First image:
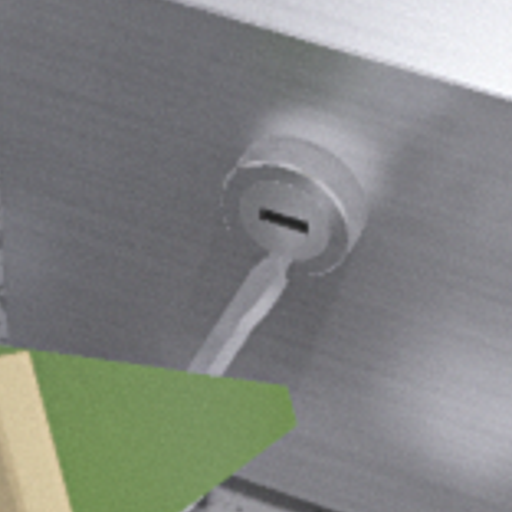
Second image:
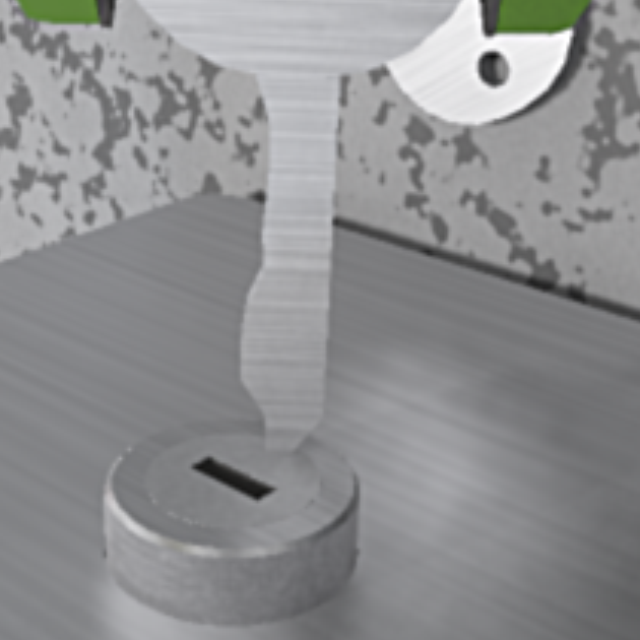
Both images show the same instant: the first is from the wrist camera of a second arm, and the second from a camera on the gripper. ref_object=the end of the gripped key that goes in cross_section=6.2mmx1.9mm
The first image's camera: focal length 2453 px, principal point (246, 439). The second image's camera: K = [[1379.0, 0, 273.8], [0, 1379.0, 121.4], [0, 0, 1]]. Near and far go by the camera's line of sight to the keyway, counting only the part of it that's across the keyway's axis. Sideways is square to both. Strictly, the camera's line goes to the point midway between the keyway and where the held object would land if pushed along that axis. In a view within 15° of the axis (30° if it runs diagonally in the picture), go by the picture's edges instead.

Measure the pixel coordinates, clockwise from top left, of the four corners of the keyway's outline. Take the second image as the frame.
(189, 467), (209, 456), (278, 489), (258, 501)
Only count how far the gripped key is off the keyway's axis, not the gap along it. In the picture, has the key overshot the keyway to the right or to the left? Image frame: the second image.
It has overshot to the right.
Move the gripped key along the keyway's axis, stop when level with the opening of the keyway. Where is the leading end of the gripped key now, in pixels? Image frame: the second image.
(277, 448)
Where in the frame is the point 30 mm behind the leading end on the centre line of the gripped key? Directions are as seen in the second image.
(294, 41)
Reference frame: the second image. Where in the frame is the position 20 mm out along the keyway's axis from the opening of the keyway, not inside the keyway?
(237, 207)
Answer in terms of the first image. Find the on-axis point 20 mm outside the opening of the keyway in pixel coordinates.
(216, 322)
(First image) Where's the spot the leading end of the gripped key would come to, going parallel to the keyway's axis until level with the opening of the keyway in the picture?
(284, 252)
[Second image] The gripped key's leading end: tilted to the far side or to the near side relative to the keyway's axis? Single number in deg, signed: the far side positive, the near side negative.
-1
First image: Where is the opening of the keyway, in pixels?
(284, 220)
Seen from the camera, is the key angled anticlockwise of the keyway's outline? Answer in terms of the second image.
Yes
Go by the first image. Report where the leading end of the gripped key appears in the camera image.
(284, 253)
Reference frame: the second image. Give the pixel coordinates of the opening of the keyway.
(233, 478)
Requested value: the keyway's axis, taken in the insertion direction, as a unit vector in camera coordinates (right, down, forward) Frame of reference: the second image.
[-0.02, 0.96, 0.28]
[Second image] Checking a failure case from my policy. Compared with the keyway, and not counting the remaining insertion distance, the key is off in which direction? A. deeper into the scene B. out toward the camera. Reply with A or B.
A
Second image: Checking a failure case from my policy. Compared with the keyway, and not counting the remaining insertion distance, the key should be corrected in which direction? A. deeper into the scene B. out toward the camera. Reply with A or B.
B
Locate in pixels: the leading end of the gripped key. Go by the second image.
(277, 446)
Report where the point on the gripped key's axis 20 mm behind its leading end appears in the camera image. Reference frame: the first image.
(217, 357)
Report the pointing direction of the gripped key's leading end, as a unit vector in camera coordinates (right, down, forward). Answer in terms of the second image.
[-0.04, 0.96, 0.27]
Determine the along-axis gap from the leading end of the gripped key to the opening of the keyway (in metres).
0.000 m
